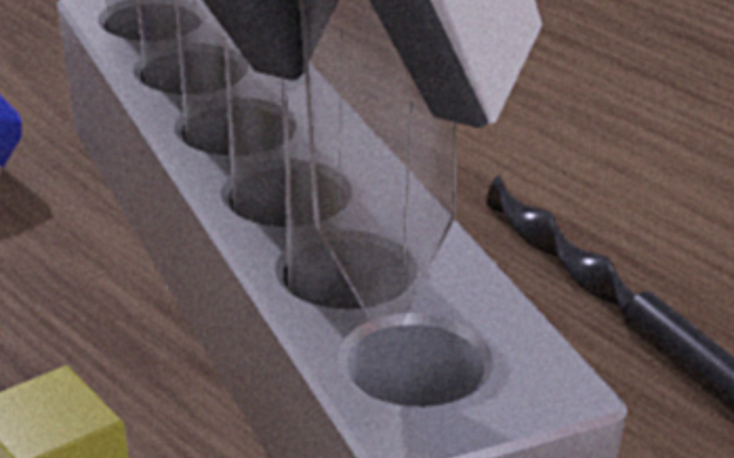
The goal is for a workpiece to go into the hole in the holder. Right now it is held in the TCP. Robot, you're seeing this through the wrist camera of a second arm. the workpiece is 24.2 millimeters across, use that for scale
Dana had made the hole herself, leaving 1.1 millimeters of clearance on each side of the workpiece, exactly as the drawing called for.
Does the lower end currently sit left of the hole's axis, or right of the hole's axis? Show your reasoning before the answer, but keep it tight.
Lower end at (387, 319), hole at (415, 358)
Gap along the axis ≈ 10.9 mm
Pushed straight in, it lands at (385, 367)
Its miss has a component of 30.0 px left
Scale that way ≈ 5.29 px/mm
Offset = 30.0 / 5.29 = 5.7 mm
Answer: left
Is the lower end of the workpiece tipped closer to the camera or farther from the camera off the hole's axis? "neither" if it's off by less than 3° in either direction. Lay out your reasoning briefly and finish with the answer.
If it were straight, the workpiece would be seen about 55° from end-on
It's seen about 55° from end-on
Its back end leans 55 - 55 = 0°
Answer: neither
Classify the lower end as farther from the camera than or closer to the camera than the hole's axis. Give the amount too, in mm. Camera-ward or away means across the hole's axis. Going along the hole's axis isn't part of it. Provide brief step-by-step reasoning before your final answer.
Lower end at (387, 319), hole at (415, 358)
Gap along the axis ≈ 10.9 mm
Pushed straight in, it lands at (385, 367)
Its miss has a component of 11.0 px closer to the camera
Scale that way ≈ 3.2 px/mm
Offset = 11.0 / 3.2 = 3.4 mm
Answer: 3.4 mm closer
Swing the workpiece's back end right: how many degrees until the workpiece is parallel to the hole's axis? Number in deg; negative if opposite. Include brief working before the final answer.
Lower end at (387, 319)
50 mm back along its center line: (380, 52)
If it were straight, that would be at (398, 53)
The difference has a component of 18.4 px left
At about 6.42 px/mm, that's 18.4 / 6.42 = 2.9 mm
Its back end leans asin(2.9 / 50) = 3° that way, so its lower end points right
Answer: 3
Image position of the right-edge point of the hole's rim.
(485, 361)
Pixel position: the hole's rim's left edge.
(346, 354)
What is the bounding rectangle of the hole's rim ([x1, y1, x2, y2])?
[346, 317, 484, 401]
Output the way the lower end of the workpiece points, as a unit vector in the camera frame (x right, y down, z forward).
[0.05, 0.71, 0.70]
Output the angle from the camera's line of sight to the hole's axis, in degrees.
53
